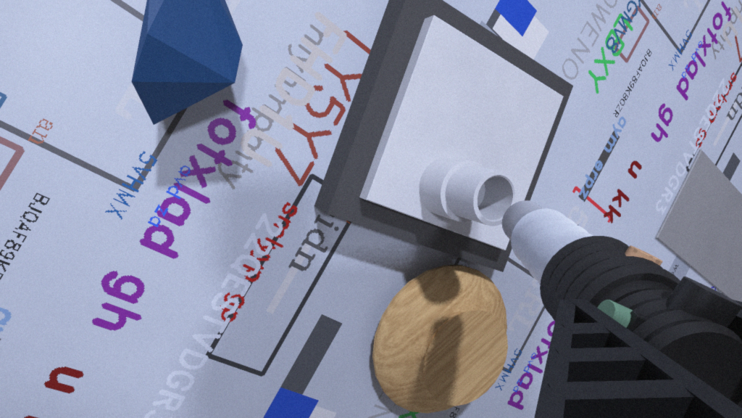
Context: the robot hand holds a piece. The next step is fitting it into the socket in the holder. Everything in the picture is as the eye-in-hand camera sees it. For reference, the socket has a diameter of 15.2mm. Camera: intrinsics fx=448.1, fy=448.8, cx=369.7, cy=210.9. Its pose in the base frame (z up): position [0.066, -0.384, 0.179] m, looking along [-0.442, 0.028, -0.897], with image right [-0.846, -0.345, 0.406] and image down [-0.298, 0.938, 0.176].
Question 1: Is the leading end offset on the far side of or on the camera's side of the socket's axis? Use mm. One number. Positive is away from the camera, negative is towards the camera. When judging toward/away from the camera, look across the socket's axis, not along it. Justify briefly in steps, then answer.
Leading end at [523, 221], socket at [496, 198]
Gap along the axis ≈ 17.7 mm
Pushed straight in, it lands at [486, 210]
Its miss has a component of 6.7 px towards the camera
Scale that way ≈ 2.3 px/mm
Offset = 6.7 / 2.3 = 2.9 mm
Answer: -2.9
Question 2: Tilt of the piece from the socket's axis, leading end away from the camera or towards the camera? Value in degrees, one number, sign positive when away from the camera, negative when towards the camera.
22
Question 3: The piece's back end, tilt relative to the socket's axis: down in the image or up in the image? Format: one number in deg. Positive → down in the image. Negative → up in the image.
11
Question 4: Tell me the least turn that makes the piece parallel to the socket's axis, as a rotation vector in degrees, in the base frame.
[14, -20, 0]
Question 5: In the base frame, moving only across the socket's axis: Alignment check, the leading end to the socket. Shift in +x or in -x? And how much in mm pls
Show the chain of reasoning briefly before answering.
Move down in the image ≈ -5.0 mm, along [-0.12, 0.99, 0.00]
Move away from the camera ≈ 2.9 mm, along [-0.99, -0.12, 0.00]
x: -5.0 × -0.12 + 2.9 × -0.99 = -2.3 mm
Answer: 2.3 mm -x
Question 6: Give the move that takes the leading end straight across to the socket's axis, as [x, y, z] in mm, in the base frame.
[-2.3, -5.3, 0.0]
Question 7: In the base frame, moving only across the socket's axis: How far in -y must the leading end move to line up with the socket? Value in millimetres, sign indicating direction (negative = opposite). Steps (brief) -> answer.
Move down in the image ≈ -5.0 mm, along [-0.12, 0.99, 0.00]
Move away from the camera ≈ 2.9 mm, along [-0.99, -0.12, 0.00]
y: -5.0 × 0.99 + 2.9 × -0.12 = -5.3 mm
Answer: 5.3
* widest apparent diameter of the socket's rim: 45 px
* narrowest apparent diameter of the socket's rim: 35 px
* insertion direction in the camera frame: [-0.41, -0.18, 0.90]
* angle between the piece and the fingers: 0 deg
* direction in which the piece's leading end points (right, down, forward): [0.00, -0.28, 0.96]
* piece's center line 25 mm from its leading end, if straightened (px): [592, 240]
